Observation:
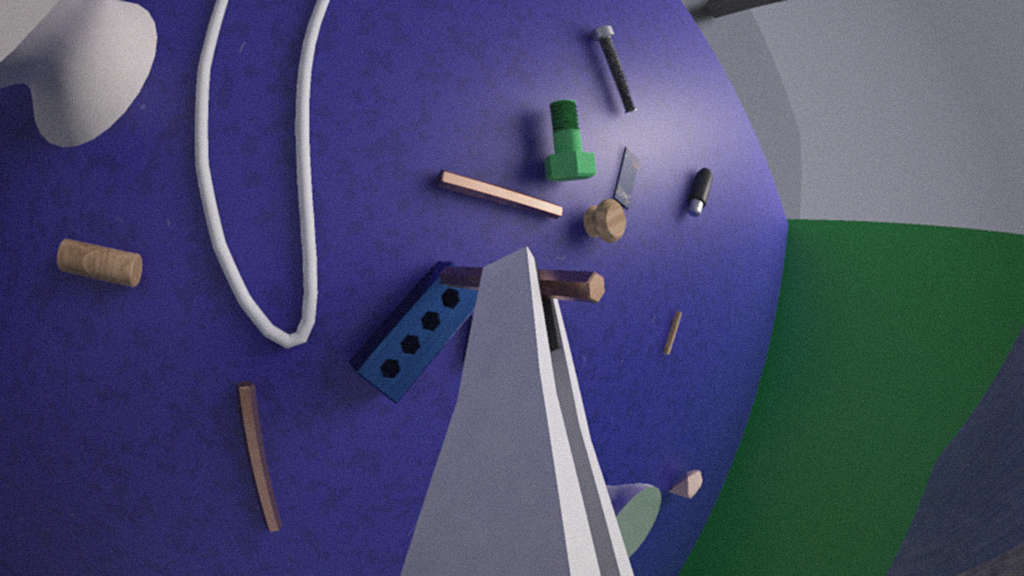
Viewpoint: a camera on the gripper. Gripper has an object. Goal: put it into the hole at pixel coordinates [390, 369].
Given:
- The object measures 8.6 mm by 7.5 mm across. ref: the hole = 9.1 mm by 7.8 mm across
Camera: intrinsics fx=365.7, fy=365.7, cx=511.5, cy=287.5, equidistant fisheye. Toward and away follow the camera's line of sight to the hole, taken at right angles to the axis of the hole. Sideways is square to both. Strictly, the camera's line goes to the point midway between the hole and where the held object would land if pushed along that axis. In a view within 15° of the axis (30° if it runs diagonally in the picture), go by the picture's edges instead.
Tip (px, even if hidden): (447, 276)
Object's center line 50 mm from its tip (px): (534, 283)
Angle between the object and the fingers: 48.2 degrees
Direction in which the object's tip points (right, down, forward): [-0.66, -0.06, 0.75]
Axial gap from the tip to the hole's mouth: 2.7 mm
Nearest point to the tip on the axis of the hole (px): (392, 371)

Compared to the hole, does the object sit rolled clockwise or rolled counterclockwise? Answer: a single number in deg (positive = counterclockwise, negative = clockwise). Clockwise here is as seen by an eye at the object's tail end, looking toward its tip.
-4.5

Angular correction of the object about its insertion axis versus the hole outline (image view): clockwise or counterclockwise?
counterclockwise

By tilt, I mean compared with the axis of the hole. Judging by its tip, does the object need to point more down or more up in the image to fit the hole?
up

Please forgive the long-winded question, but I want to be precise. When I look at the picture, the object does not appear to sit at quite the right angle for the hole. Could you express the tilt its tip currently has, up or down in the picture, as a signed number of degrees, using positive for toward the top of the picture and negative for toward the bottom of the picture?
-3.6°

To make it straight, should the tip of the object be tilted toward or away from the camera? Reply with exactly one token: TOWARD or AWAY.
AWAY

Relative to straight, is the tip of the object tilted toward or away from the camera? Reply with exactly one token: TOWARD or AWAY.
TOWARD

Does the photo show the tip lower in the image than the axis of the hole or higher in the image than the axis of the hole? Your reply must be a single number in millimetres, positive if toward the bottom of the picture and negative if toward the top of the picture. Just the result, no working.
-44.2

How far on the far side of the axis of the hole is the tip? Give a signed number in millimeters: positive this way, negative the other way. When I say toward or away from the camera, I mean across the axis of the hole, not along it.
4.8
